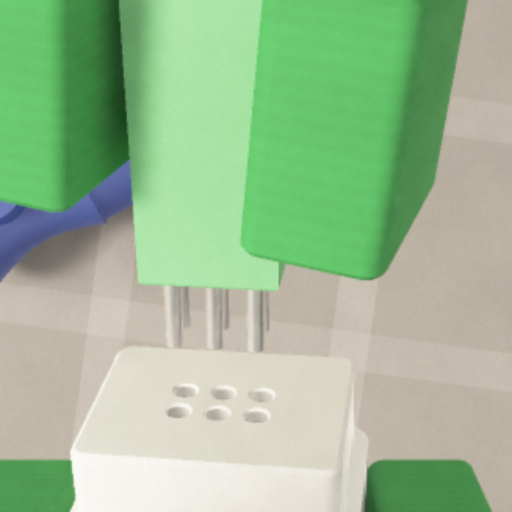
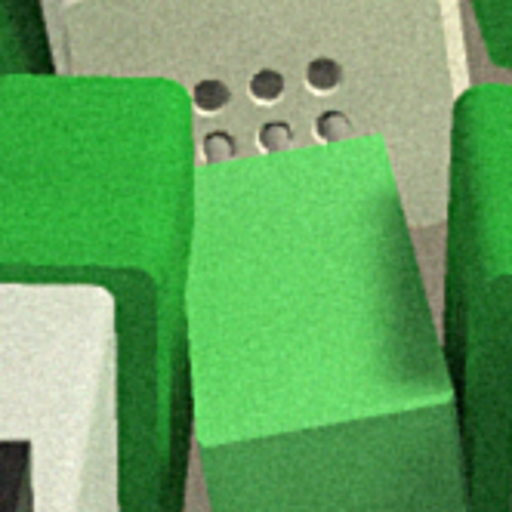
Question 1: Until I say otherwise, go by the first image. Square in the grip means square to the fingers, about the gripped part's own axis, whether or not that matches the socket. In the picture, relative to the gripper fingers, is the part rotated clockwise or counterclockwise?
It's rotated counterclockwise.
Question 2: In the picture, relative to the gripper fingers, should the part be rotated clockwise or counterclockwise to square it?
It should be rotated clockwise.
